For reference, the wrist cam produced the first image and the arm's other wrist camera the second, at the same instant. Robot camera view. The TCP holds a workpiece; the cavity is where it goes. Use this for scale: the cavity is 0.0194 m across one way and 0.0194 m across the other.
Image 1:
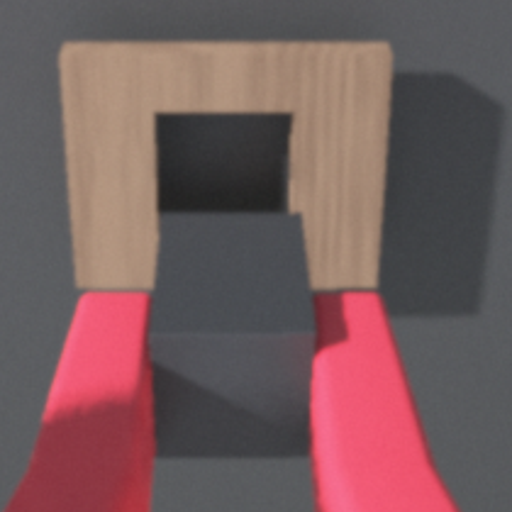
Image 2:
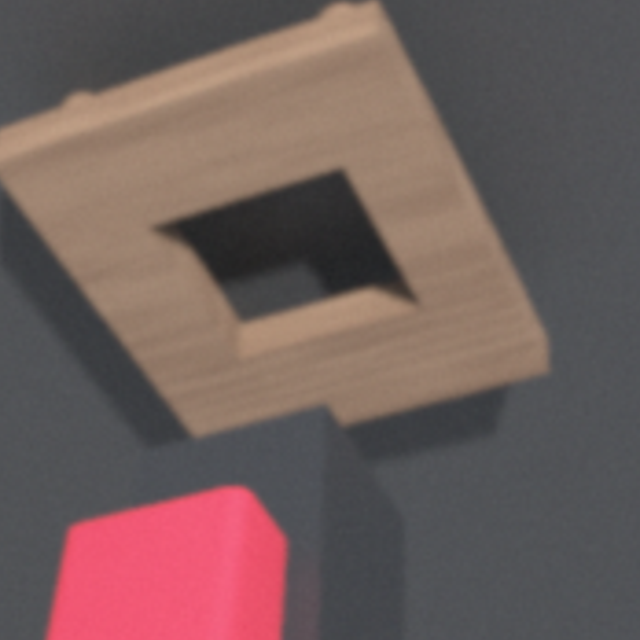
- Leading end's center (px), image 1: (231, 272)
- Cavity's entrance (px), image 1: (224, 174)
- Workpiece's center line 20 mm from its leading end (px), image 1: (232, 372)
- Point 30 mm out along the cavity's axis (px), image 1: (223, 292)
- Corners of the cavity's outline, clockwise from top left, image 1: (153, 111), (294, 111), (291, 233), (157, 233)
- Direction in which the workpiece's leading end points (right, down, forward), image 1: [0.00, -0.46, 0.89]
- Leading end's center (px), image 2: (275, 486)
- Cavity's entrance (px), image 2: (288, 268)
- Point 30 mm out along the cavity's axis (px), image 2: (272, 528)
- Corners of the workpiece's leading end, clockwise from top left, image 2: (140, 450), (326, 401), (404, 520), (229, 560)
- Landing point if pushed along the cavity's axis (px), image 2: (287, 276)
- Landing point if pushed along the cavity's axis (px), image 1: (231, 177)
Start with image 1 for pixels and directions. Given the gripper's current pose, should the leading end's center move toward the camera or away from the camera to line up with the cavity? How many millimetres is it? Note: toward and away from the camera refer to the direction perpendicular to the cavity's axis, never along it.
0 mm
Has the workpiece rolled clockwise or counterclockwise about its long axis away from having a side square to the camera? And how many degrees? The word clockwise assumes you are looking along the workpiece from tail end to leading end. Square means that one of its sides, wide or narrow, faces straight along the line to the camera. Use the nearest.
0 deg
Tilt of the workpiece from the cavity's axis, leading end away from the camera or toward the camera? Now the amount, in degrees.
0 deg
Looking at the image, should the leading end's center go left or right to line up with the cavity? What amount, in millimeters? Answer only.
Left, 1 mm
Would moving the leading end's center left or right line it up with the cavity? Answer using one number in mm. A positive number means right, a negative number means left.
-1
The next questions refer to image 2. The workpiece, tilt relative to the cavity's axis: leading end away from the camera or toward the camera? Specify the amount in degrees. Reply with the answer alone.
0 deg
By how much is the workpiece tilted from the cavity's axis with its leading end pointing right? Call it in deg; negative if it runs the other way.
0
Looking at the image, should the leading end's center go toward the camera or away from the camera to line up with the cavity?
Toward
